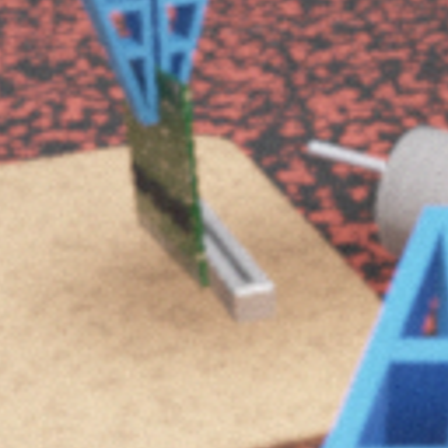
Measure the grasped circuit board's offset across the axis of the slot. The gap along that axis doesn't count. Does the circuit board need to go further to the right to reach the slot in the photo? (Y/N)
Y

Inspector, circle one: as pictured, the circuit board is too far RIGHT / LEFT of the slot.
Left

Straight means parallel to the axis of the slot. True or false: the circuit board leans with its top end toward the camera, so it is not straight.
False

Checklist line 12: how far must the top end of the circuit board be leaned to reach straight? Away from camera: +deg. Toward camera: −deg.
-5°

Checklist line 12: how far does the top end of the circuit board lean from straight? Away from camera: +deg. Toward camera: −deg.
5°

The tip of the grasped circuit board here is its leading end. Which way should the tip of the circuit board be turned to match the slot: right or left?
Left

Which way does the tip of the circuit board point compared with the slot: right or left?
Right

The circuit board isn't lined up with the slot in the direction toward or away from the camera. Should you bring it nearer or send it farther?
Farther

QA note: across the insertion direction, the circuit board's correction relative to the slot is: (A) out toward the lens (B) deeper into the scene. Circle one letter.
B

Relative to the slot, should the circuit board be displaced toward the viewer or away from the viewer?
Away from the viewer
